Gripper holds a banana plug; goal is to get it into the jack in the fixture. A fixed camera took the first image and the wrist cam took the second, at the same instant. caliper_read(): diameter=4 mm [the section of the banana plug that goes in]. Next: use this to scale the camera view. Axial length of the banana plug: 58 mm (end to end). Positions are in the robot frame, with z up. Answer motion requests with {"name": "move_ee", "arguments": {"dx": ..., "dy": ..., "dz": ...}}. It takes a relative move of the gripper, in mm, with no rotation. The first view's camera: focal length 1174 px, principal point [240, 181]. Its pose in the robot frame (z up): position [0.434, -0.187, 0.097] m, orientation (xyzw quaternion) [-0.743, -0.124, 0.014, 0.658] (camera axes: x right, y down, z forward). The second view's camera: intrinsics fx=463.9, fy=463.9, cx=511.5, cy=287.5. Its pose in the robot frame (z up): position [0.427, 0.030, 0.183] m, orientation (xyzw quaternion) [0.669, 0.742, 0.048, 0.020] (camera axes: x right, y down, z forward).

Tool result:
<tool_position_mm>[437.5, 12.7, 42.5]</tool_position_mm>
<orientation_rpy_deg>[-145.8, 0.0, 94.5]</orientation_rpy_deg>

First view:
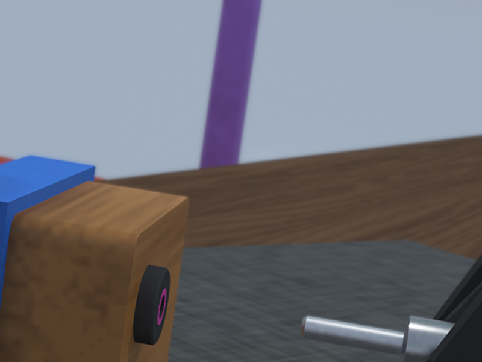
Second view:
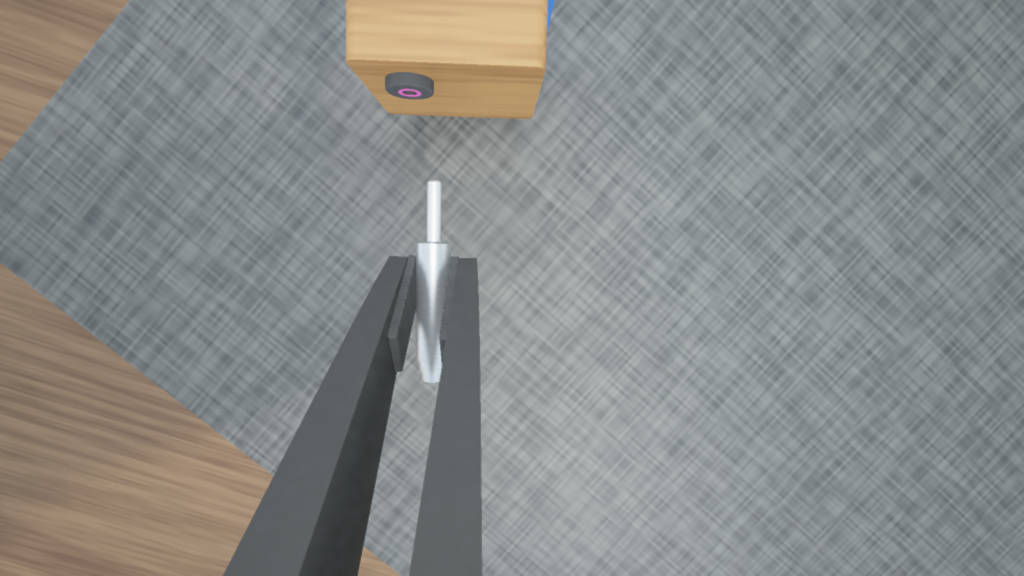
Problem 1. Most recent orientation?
[-145.8, 0.0, 94.5]

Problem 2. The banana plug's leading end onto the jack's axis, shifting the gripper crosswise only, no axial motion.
{"name": "move_ee", "arguments": {"dx": 0.5, "dy": -6.9, "dz": 1.0}}
